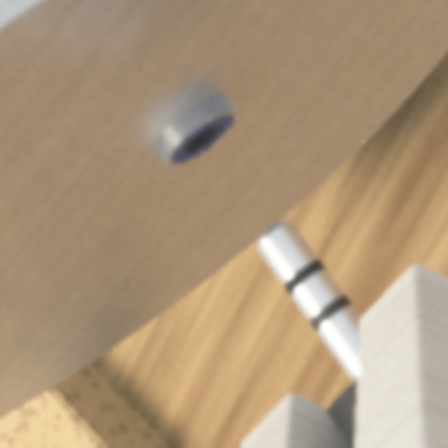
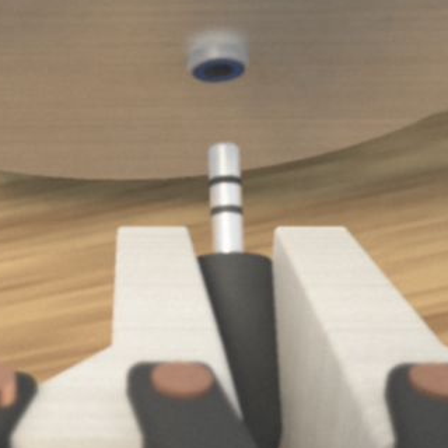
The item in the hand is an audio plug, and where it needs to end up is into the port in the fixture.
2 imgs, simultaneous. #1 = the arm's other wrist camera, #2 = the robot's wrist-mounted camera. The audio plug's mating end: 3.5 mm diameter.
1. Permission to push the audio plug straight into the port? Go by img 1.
Yes. It's lined up and straight, so push it straight in.
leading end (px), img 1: (271, 231)
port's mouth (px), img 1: (202, 139)
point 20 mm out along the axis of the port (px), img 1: (349, 336)
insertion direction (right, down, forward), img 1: [-0.61, -0.72, 0.33]
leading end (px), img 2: (223, 145)
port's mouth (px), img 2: (218, 70)
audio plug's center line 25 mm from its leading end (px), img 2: (233, 362)
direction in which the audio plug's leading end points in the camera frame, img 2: [0.03, -0.95, 0.32]
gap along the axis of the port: 9.6 mm
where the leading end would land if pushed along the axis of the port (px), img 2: (219, 70)
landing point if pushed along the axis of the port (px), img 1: (202, 138)
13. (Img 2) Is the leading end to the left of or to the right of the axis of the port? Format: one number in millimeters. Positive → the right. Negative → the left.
0.1
